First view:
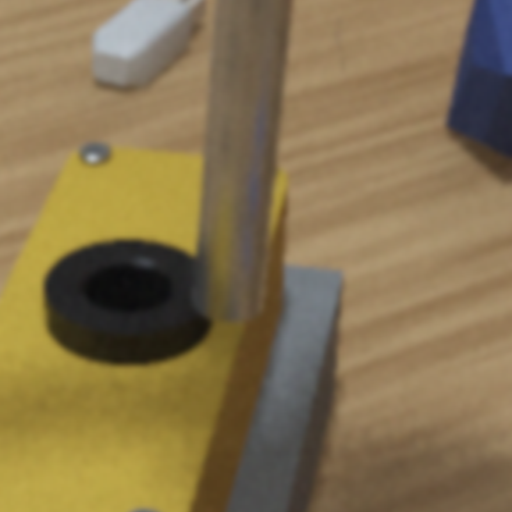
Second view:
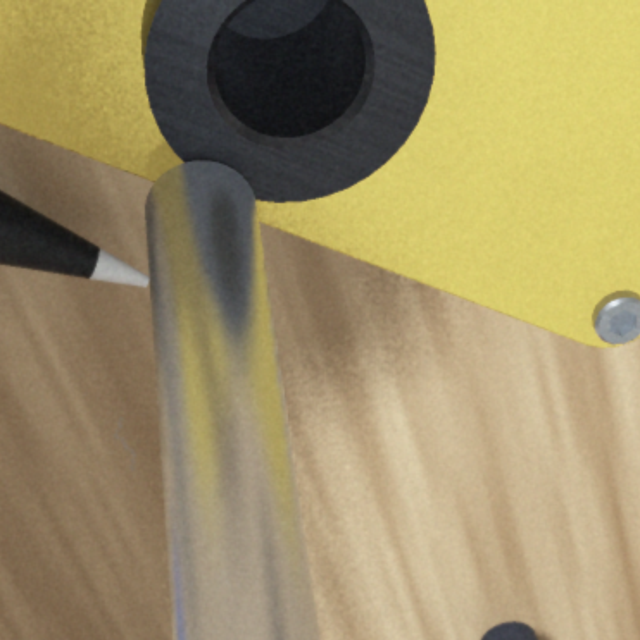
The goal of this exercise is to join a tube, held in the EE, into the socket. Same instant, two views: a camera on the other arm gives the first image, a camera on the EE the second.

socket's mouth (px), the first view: (128, 284)
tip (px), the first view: (227, 302)
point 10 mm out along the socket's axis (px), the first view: (127, 235)
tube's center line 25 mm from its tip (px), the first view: (238, 174)
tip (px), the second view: (200, 210)
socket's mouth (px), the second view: (291, 70)
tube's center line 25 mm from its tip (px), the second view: (216, 355)
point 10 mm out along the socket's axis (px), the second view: (302, 117)
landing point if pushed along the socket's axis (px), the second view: (200, 208)
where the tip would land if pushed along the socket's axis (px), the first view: (227, 304)

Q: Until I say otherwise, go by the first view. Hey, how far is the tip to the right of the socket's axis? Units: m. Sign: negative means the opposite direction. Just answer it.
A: 0.017

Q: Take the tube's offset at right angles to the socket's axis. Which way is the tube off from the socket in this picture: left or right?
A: right

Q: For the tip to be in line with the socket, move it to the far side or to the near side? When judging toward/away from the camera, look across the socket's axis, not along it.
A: far side

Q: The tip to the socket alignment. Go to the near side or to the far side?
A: far side

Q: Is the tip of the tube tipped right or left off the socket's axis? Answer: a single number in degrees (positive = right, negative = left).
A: -3
